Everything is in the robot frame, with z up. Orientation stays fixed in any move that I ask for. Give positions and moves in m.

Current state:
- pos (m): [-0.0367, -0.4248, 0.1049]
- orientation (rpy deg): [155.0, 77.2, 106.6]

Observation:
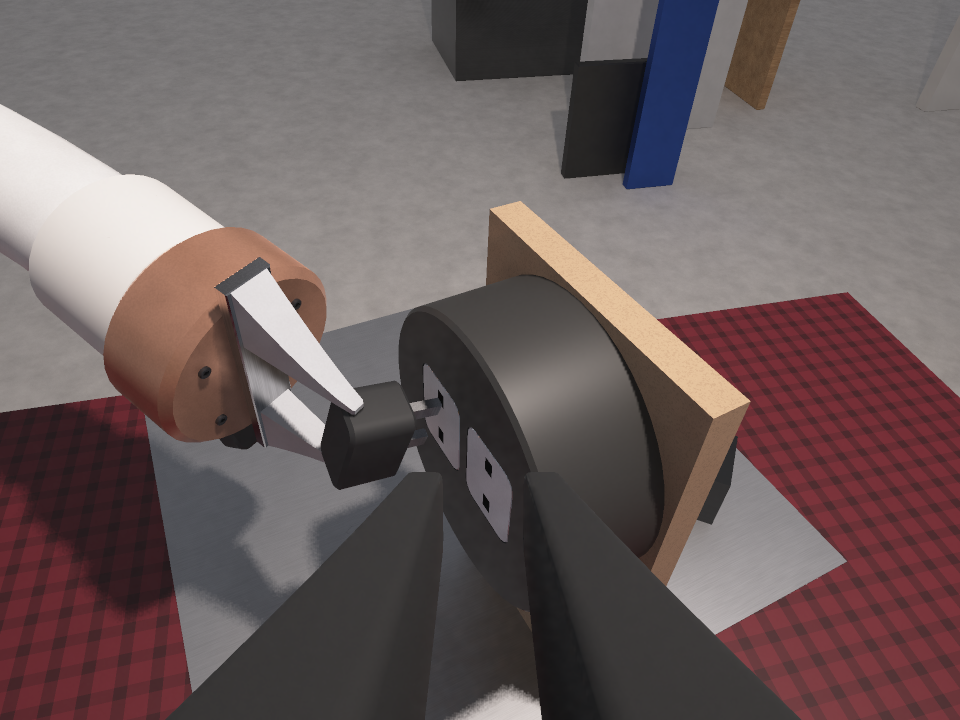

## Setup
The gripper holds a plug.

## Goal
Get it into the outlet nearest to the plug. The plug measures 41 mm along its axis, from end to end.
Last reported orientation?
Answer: [155.0, 77.2, 106.6]

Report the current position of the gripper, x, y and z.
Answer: [-0.0367, -0.4248, 0.1049]
